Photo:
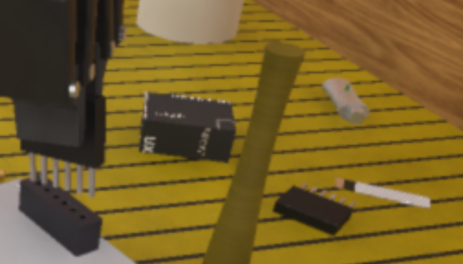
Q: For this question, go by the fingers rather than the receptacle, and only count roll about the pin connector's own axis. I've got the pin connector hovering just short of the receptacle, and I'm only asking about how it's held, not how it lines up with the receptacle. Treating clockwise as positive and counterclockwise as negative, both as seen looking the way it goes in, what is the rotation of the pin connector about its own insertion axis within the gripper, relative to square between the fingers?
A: 18°
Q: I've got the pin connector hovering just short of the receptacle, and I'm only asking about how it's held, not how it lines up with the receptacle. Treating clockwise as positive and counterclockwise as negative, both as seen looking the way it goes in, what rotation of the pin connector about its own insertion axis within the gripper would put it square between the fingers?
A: -18°
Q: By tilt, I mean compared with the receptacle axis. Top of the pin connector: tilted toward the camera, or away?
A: Away
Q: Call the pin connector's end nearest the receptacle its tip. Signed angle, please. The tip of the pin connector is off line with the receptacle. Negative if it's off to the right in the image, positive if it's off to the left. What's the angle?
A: -6°
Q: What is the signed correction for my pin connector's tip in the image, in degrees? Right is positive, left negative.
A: -6°
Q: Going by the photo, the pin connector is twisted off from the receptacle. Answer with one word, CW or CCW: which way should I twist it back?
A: CW
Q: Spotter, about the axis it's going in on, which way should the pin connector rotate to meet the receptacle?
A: Clockwise
